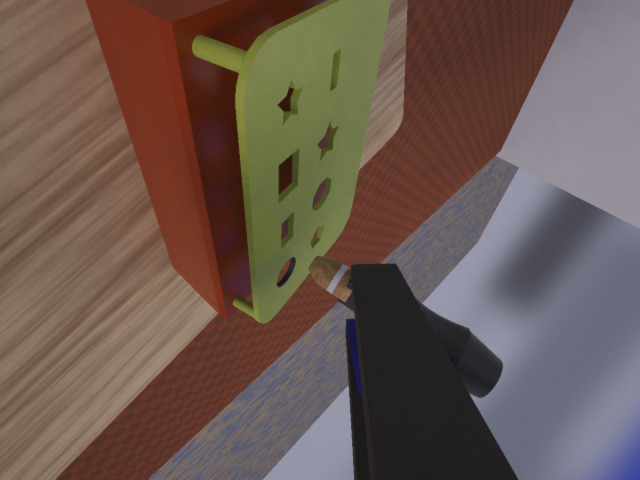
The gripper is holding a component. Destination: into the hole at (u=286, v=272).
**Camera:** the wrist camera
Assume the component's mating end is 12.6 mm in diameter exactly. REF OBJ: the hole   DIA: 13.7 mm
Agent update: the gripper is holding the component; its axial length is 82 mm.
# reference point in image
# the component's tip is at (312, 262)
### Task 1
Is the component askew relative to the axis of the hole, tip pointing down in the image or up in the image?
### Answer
up

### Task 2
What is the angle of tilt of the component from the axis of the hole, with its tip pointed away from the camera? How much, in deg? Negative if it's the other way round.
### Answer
-10

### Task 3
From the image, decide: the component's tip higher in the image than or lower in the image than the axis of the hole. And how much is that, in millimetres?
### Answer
higher, 9 mm

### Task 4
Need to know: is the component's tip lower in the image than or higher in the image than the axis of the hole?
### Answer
higher
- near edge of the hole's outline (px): (281, 270)
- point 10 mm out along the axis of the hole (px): (306, 283)
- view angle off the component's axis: 83°
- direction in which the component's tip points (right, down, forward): [-0.83, -0.54, 0.14]
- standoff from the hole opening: 9 mm
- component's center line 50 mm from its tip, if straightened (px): (424, 321)
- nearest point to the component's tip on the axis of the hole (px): (303, 281)
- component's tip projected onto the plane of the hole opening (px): (295, 253)
